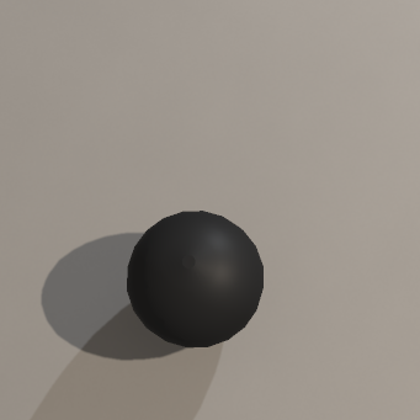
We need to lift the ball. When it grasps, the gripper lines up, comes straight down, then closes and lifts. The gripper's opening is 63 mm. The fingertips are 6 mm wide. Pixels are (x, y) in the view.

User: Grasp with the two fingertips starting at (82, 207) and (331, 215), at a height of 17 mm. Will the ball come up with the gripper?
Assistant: No.
